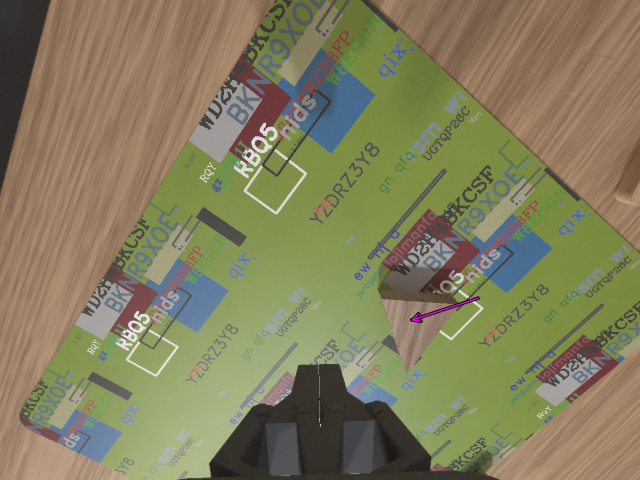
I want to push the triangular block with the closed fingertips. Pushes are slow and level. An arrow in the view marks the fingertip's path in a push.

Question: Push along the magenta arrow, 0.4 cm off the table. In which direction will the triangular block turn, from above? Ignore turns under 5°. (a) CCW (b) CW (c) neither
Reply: a
